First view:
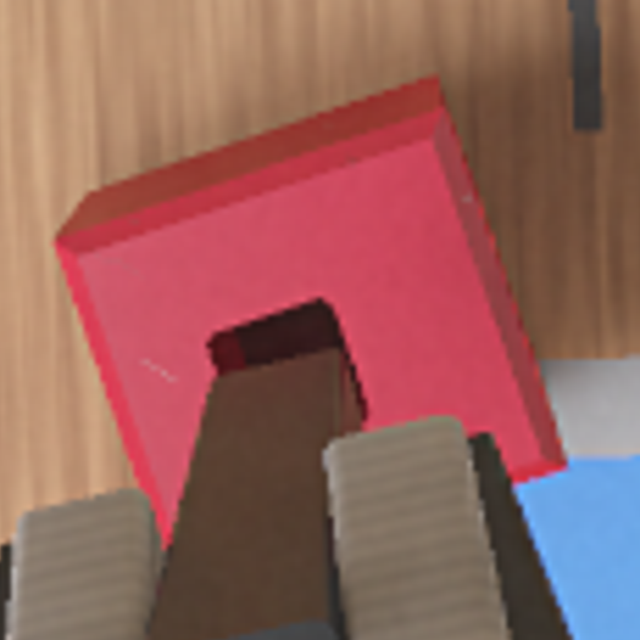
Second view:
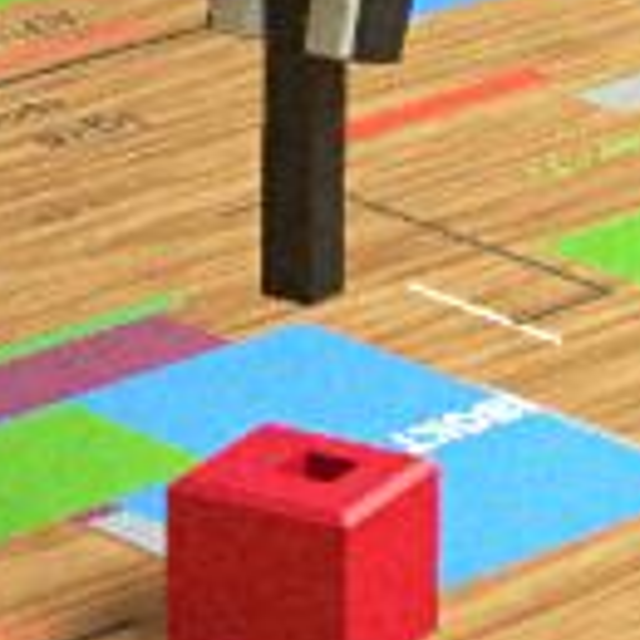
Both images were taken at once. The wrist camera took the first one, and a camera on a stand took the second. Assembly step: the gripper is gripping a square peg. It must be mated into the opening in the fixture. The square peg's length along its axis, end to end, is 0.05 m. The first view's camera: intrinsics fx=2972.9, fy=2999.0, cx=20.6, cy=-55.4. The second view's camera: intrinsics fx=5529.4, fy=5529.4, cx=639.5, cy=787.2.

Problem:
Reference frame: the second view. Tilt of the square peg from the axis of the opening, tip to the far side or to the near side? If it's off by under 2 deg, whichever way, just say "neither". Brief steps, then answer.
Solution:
If it were straight, the square peg would be seen about 69° from end-on
It's seen about 70° from end-on
Its rear end leans 70 - 69 = 1° to the far side, so its tip points to the near side
Answer: neither
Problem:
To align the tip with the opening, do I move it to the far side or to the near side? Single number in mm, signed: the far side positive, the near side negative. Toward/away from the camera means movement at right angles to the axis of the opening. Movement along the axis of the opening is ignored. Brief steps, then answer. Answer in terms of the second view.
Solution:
Tip at [302, 292], opening at [318, 466]
Gap along the axis ≈ 23.1 mm
Pushed straight in, it lands at [303, 467]
Its miss has a component of 1.4 px to the near side
Scale that way ≈ 3.07 px/mm
Offset = 1.4 / 3.07 = 0.5 mm
Answer: 0.5
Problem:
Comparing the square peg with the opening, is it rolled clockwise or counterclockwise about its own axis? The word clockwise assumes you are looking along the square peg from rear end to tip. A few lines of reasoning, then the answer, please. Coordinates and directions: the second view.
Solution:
Across its tip, its midline runs from [277, 285] to [328, 299]
Matched to the opening, that would run from [275, 286] to [330, 298]
So it's rolled about 5° clockwise
Answer: clockwise
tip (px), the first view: [291, 431]
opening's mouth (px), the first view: [288, 379]
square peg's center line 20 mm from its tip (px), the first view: [280, 526]
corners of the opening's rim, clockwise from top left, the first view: [202, 336], [329, 293], [374, 422], [246, 463]
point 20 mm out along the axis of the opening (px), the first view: [278, 449]
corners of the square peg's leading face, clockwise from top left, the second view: [259, 294], [295, 277], [346, 290], [310, 307]
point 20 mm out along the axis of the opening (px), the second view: [317, 315]
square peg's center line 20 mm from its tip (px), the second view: [304, 136]
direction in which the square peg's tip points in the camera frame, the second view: [-0.03, 0.91, 0.42]
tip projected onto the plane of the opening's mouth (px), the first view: [301, 351]
